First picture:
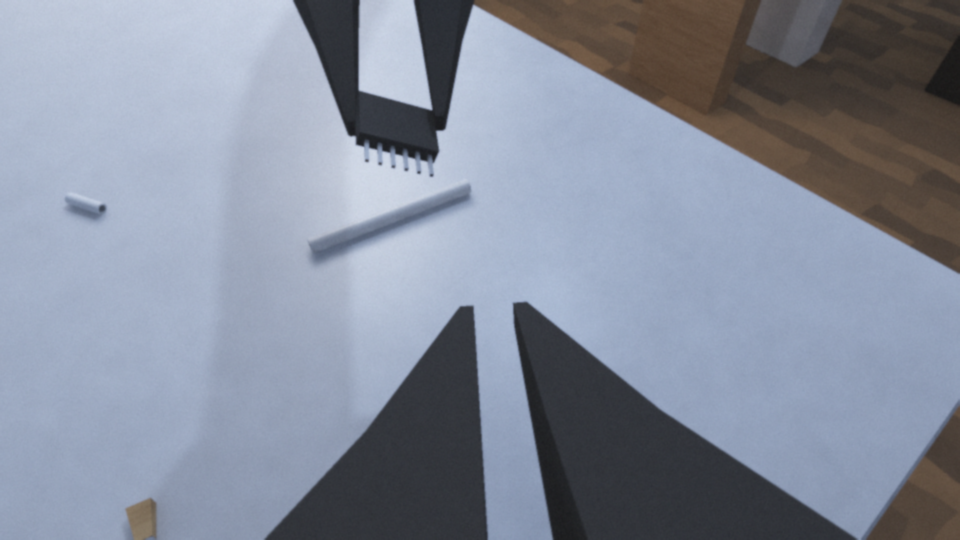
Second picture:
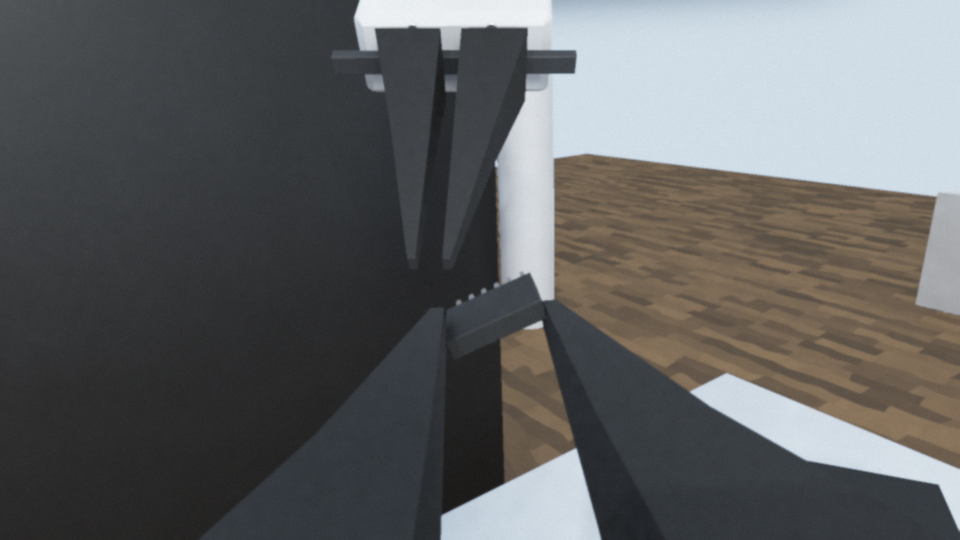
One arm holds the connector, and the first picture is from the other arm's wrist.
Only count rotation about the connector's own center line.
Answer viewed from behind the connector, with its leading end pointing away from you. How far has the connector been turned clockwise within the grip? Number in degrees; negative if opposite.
-21.7
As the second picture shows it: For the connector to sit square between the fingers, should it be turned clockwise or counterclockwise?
clockwise
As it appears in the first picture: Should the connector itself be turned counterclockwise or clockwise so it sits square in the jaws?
counterclockwise
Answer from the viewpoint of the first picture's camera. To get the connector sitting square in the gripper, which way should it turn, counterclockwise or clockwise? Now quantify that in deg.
counterclockwise, 21.7 degrees
